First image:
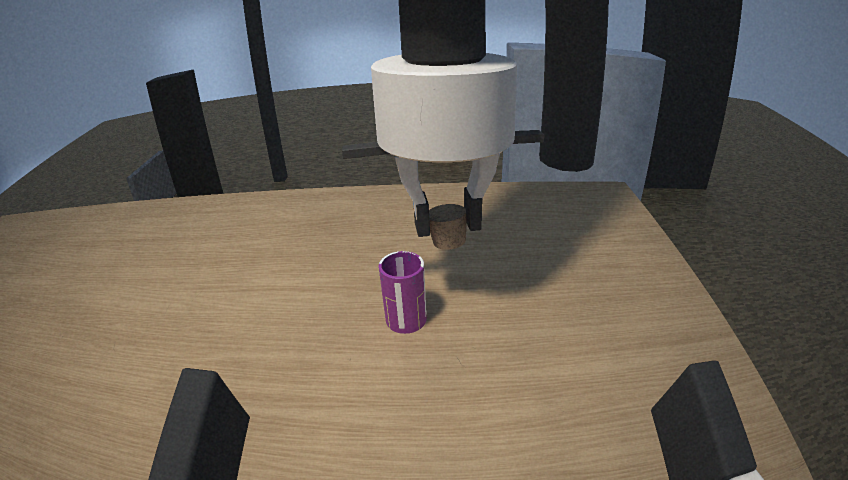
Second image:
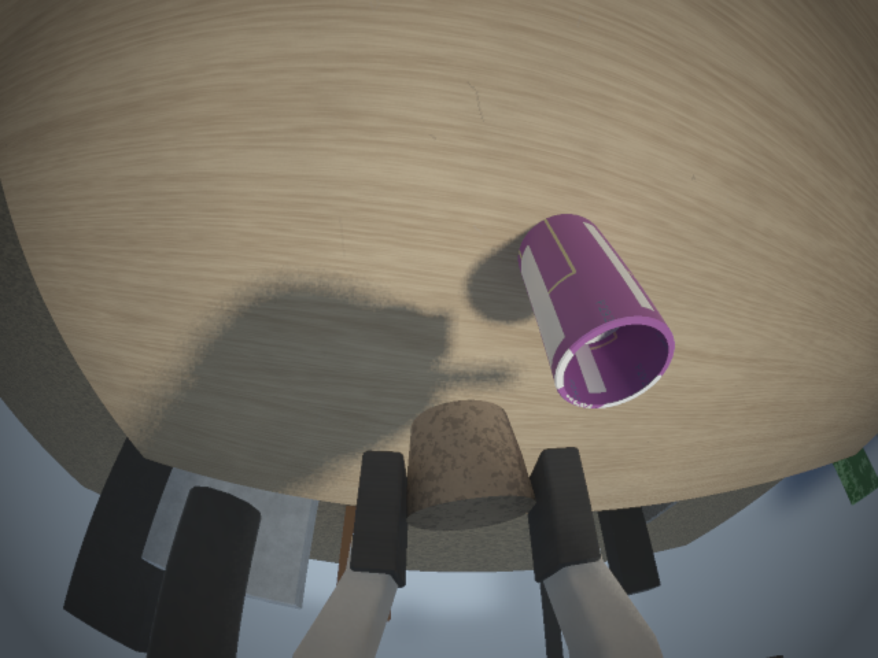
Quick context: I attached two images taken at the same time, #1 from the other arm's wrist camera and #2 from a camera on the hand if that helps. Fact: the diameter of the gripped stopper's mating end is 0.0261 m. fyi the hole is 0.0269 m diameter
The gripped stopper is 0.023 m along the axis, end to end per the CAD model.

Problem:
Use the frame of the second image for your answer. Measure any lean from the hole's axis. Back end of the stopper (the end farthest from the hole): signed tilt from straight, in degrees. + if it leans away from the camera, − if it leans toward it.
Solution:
7.4°
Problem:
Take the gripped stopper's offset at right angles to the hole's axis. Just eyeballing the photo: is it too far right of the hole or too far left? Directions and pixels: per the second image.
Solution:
It's too far left.
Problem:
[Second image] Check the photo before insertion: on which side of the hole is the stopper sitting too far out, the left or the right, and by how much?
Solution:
The left, 39 mm
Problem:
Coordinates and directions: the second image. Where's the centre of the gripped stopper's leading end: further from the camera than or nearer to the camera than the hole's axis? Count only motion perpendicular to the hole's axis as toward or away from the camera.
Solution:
further
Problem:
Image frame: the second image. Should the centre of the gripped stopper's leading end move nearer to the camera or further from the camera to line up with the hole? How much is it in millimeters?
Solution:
nearer, 3 mm
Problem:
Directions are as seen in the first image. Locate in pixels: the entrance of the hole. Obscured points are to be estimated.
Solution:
[401, 264]
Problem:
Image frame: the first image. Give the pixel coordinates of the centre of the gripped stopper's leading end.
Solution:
[449, 241]
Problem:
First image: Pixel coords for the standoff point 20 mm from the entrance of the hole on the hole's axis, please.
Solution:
[399, 239]
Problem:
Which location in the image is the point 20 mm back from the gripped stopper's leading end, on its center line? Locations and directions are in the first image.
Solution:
[446, 215]
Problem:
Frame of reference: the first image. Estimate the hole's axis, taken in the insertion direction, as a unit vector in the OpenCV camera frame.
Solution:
[0.04, 0.83, 0.56]
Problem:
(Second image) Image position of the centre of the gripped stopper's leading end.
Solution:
[459, 425]
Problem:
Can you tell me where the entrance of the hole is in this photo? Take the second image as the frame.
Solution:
[617, 368]
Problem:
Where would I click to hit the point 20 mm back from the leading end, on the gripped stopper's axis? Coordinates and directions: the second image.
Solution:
[470, 505]
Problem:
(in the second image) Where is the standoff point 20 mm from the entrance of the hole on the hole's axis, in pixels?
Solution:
[646, 441]
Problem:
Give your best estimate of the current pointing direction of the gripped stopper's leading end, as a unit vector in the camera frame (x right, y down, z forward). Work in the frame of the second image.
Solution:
[-0.09, -0.73, 0.68]
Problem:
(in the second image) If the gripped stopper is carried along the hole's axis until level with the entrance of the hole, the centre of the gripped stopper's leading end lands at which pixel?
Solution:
[459, 415]
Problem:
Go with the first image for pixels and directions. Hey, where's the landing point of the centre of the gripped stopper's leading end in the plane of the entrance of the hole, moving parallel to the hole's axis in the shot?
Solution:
[449, 244]
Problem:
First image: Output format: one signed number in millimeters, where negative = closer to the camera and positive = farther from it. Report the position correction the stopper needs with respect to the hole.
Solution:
-20
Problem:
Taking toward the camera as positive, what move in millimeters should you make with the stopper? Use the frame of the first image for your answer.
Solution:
20 mm
